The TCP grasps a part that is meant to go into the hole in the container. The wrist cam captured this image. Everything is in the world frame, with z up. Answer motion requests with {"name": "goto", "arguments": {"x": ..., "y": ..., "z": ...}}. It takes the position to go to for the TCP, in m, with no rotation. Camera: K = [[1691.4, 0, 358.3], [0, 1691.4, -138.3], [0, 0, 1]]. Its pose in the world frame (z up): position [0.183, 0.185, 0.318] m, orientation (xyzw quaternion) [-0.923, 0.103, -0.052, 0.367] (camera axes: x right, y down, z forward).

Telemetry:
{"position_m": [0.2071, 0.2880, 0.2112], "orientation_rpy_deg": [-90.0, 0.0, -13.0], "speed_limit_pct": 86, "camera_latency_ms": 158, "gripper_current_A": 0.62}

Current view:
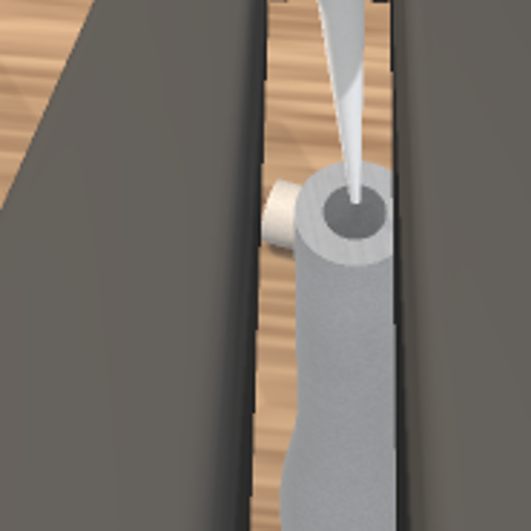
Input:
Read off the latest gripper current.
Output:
0.62 A
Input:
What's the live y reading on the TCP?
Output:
0.2880 m
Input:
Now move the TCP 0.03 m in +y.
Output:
{"name": "goto", "arguments": {"x": 0.2071, "y": 0.3180, "z": 0.2112}}
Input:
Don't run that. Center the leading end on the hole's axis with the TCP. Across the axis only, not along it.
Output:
{"name": "goto", "arguments": {"x": 0.2070, "y": 0.2877, "z": 0.2112}}
